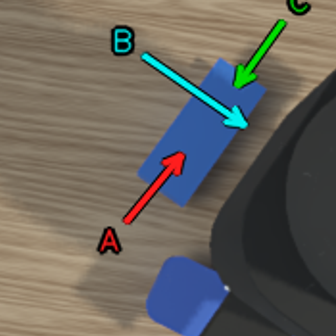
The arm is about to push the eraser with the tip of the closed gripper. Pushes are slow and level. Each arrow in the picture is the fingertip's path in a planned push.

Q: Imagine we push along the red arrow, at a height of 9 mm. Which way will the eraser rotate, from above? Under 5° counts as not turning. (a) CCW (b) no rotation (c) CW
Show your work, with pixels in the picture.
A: The push goes from [127, 220] to [180, 155].
In the picture, it goes mostly up.
The center of mass is at [200, 133].
The push's line passes through the center of mass.
Pushing up, through the center of mass, slides it with almost no turn.
Answer: b
